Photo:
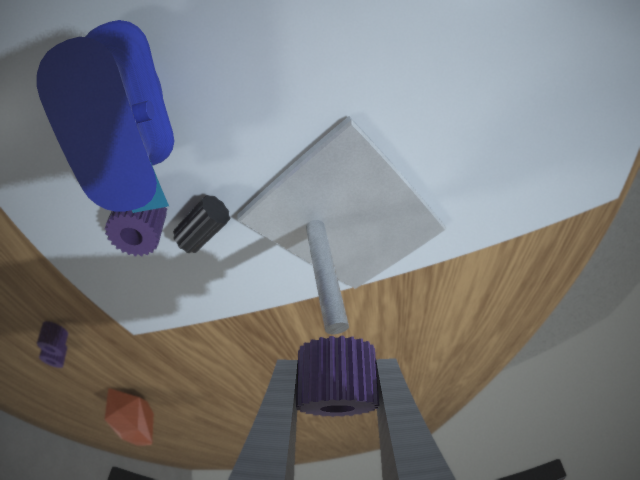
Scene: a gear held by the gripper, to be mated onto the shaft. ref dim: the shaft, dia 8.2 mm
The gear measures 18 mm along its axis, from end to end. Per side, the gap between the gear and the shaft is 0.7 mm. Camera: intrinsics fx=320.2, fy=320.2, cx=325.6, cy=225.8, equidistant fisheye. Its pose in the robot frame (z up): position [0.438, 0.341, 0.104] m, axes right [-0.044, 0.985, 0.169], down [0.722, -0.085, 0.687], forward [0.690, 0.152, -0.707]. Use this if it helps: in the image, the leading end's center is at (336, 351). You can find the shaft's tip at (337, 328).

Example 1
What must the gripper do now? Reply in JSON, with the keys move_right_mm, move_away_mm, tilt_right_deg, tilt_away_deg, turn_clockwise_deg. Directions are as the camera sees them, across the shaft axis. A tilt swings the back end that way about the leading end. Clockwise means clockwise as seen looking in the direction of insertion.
{"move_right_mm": 1.7, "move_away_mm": 6.3, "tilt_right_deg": 10, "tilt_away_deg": 1, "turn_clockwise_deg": 0}

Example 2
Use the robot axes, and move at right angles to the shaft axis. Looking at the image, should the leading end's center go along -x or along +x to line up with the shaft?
+x

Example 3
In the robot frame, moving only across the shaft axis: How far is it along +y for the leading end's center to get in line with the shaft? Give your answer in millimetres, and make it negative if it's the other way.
+2.7

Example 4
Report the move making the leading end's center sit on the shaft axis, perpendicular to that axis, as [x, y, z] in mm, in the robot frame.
[6.0, 2.7, 0.0]

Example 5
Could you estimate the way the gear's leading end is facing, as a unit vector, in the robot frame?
[-0.02, 0.17, -0.99]

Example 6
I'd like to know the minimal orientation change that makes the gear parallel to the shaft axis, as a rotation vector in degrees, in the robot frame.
[-10, -1, 0]

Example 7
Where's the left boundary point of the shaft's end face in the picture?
(325, 331)

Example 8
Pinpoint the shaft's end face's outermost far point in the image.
(338, 333)

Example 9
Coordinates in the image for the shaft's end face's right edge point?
(349, 326)

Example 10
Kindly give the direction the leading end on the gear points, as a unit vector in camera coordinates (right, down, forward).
[0.00, -0.70, 0.71]

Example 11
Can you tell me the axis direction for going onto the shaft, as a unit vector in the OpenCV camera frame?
[-0.17, -0.69, 0.71]

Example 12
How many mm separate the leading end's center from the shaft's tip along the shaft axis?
11.0 mm

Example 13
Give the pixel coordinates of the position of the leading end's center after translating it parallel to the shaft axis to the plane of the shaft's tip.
(330, 321)

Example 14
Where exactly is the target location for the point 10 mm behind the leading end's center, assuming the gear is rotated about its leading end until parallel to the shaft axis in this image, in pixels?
(343, 382)

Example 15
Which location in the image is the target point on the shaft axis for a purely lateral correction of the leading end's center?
(343, 357)
